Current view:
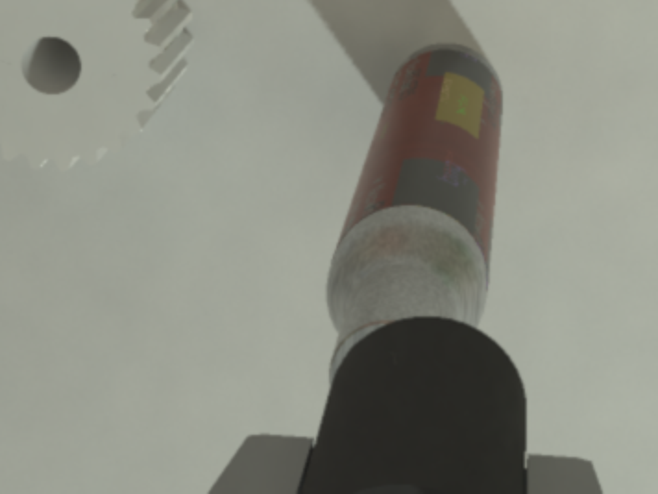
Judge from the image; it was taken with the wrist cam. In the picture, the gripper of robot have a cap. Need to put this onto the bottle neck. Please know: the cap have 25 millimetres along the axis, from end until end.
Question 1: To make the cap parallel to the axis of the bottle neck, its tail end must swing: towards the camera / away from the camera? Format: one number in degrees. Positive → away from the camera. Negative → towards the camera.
-1

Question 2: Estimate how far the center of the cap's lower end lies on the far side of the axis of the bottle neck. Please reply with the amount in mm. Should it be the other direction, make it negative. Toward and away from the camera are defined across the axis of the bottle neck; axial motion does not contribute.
-12.5

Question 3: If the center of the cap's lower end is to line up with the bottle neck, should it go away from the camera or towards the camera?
away
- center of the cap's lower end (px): (427, 407)
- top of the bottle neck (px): (388, 378)
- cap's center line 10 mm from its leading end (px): (418, 474)
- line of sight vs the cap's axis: 33°
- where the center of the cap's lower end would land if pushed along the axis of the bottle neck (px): (445, 284)
